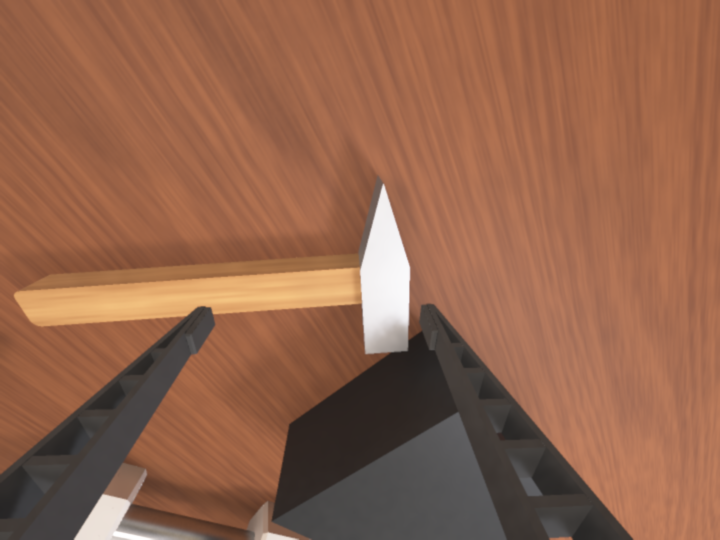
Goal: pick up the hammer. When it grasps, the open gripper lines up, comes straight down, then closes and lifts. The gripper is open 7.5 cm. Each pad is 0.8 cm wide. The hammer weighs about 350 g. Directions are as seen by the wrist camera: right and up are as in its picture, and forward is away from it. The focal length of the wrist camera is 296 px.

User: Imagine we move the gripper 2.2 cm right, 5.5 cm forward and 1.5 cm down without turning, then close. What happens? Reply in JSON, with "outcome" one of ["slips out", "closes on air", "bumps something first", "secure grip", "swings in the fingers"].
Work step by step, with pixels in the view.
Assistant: Open fingertips: [303, 327] and [439, 325]
Their height above the table: 1.9 cm
Way in: clear.
The fingers overlap it by 0.5 cm from their tips.
Width at the pads: 2.3 cm
Once gripped, the pads press on it head-on.
Weight: about 350 g
Center of mass: [362, 284], 2.5 cm horizontally from the middle of where it's gripped
The pads can hold that.
Answer: {"outcome": "secure grip"}

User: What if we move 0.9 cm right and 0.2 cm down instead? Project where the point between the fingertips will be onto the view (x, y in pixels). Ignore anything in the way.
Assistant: [343, 319]

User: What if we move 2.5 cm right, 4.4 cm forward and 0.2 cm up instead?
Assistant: [378, 298]
